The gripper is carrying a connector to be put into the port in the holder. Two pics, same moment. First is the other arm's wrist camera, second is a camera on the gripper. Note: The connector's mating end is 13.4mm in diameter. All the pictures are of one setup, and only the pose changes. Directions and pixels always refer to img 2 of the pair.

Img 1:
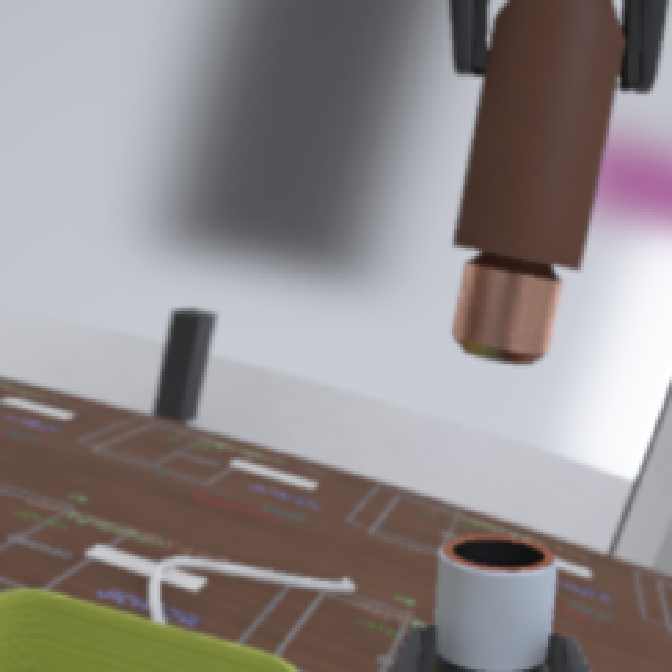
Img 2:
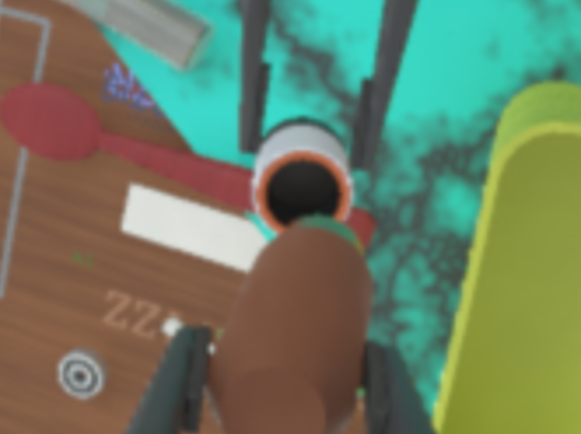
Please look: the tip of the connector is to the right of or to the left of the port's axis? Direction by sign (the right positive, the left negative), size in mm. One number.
2.2
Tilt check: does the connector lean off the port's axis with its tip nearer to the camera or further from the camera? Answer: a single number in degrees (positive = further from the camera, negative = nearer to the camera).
3
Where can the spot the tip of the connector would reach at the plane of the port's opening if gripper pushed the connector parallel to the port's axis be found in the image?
(316, 195)

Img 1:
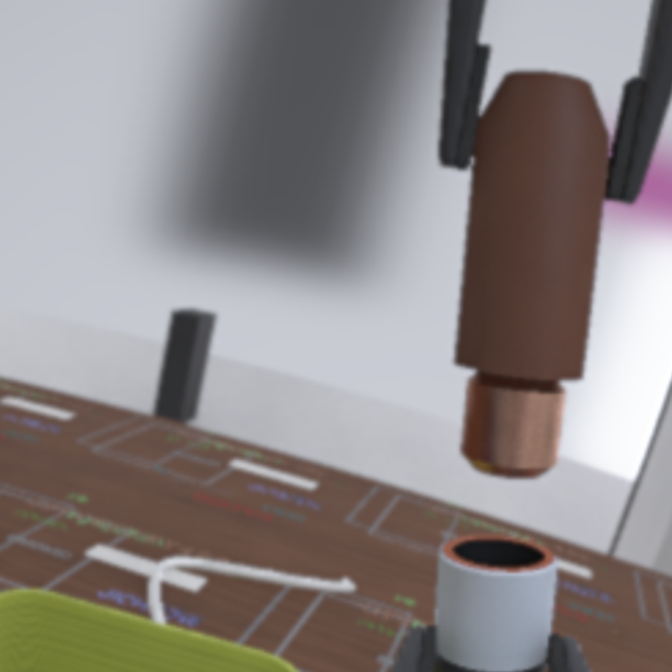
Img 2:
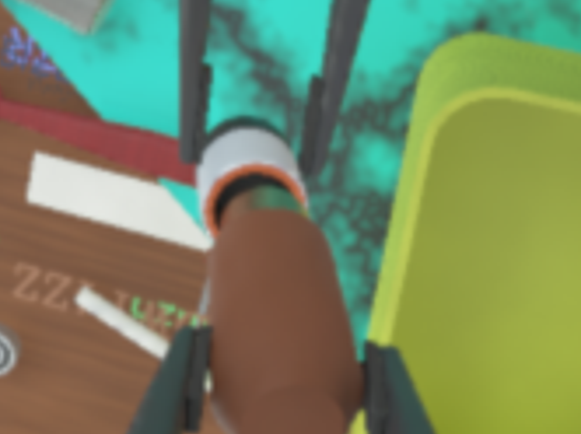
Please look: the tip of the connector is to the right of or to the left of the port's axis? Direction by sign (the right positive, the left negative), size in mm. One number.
1.1
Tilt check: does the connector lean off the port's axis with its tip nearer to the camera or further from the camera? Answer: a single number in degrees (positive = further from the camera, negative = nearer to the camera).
1
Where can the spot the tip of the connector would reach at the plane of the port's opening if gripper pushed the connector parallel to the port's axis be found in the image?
(257, 190)
